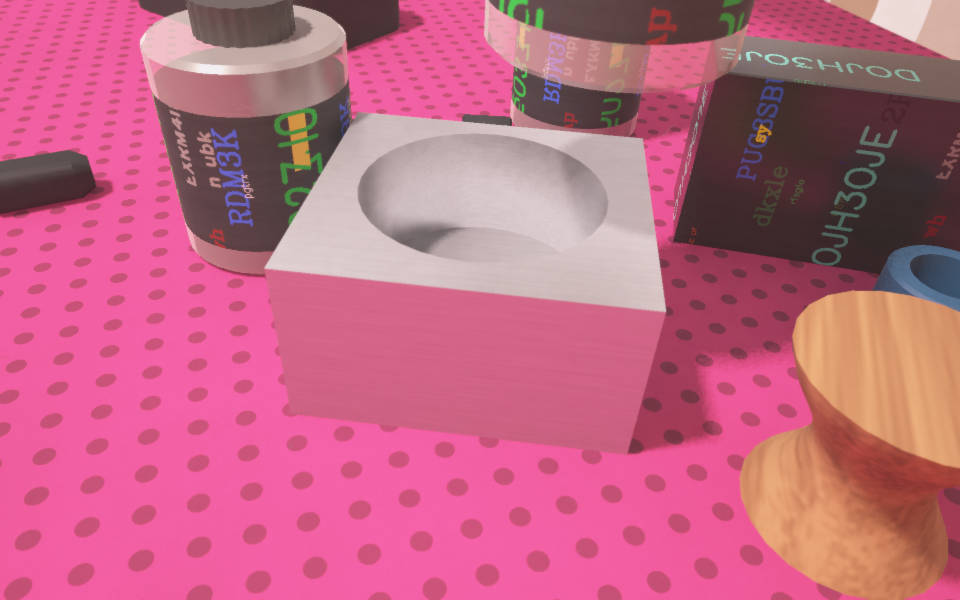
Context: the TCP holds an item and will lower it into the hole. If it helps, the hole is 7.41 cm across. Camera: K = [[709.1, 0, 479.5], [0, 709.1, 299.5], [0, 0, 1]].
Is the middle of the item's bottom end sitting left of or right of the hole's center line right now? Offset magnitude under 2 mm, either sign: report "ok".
right

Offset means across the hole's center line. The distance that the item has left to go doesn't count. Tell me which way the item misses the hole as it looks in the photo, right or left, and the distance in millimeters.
Right, 30 millimeters

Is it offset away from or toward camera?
Away

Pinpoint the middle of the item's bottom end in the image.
(608, 45)

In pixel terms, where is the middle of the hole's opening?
(483, 189)

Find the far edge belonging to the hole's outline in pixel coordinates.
(495, 134)

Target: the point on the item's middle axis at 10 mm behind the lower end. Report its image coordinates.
(614, 6)

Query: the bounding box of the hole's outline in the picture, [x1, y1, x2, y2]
[358, 133, 607, 262]

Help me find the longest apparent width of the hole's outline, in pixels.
250

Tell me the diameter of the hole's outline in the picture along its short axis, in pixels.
128

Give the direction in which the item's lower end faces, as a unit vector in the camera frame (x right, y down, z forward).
[-0.04, 0.78, 0.63]

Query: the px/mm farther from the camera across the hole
1.7

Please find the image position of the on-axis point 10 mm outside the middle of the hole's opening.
(485, 159)

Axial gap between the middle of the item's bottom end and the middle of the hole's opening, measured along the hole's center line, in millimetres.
43 mm

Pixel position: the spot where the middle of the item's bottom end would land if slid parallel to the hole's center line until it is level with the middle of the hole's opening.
(585, 189)

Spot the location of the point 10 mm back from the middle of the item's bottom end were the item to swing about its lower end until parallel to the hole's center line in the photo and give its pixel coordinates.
(614, 6)
